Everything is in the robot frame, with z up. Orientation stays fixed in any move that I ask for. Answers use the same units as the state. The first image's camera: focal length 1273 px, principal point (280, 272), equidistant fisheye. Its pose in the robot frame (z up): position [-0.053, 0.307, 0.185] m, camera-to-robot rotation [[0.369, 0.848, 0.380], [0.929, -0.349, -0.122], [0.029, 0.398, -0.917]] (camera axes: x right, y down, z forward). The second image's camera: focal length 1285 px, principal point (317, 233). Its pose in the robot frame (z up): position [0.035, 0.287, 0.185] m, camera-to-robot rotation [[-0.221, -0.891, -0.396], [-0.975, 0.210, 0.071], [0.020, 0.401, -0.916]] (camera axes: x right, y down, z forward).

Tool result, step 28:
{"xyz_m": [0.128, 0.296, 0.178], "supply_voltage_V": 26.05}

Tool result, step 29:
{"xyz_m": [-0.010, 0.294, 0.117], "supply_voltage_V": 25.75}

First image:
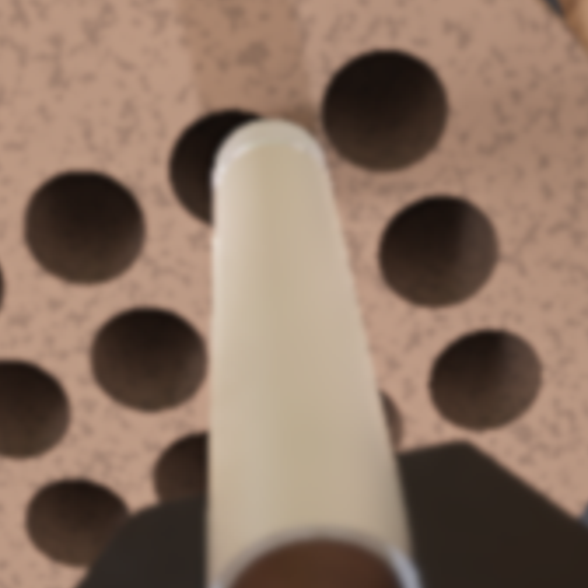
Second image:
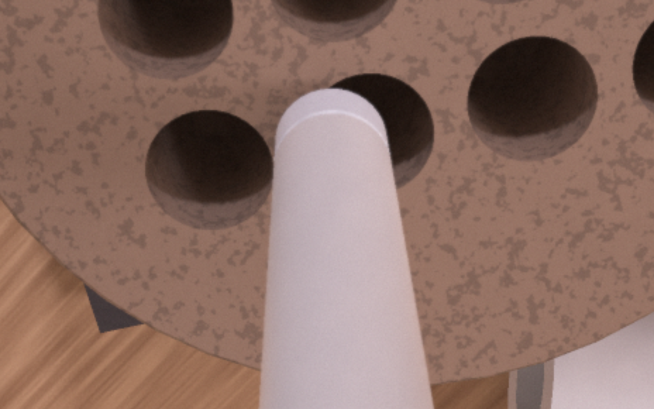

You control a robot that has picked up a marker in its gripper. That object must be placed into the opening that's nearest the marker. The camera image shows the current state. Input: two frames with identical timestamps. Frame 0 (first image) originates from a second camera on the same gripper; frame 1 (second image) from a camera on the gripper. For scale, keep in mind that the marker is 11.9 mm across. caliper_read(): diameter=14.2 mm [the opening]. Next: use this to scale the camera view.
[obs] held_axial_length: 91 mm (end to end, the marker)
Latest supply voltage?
25.75 V
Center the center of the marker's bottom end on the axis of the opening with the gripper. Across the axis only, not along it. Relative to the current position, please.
[-0.001, -0.004, 0.000]
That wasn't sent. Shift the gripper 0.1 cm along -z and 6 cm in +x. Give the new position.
[0.050, 0.294, 0.116]
